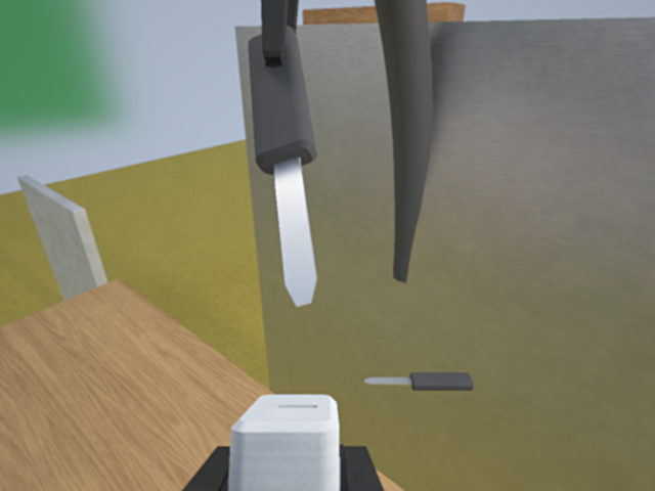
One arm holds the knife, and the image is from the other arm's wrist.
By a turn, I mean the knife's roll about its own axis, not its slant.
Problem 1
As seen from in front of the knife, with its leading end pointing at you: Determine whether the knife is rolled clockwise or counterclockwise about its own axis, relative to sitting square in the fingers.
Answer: counterclockwise
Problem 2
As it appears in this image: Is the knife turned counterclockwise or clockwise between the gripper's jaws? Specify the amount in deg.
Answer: 15 degrees counterclockwise
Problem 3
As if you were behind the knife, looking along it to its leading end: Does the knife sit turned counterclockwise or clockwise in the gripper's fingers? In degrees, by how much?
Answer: 15 degrees clockwise
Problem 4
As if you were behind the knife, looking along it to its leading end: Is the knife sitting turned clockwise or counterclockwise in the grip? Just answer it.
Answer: clockwise
